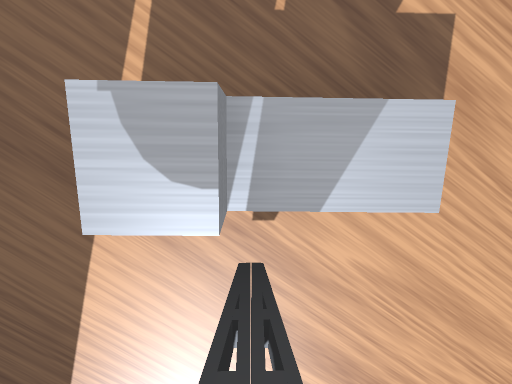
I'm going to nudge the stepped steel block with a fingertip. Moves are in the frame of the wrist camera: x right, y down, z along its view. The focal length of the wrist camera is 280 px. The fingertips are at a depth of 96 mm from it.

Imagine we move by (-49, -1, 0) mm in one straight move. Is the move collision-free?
Yes.
